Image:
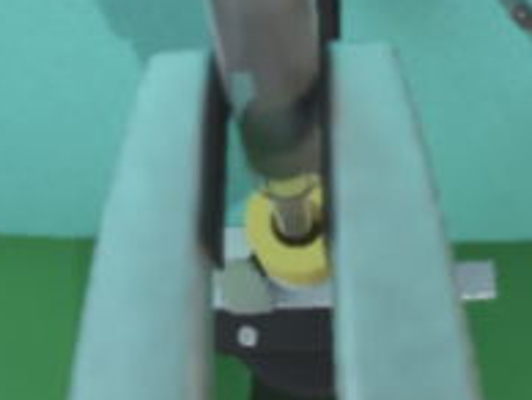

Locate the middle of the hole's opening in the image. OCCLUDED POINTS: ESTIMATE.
(297, 221)
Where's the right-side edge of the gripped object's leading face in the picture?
(310, 222)
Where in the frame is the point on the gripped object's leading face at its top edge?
(295, 207)
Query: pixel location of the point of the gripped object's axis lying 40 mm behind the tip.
(267, 52)
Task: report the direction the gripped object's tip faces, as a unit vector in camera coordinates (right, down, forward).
[-0.06, 0.53, 0.84]
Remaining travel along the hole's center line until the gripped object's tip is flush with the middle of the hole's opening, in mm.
Hard to tell when looking along the axis: roughly 2 to 15 mm. A look from the side would settle it.
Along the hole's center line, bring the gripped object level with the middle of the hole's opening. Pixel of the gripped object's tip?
(297, 235)
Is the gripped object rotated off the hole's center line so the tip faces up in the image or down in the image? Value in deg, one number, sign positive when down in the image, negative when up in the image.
11
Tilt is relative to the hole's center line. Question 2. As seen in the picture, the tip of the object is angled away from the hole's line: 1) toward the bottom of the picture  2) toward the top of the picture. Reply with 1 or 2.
1
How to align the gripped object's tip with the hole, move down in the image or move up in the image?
Up
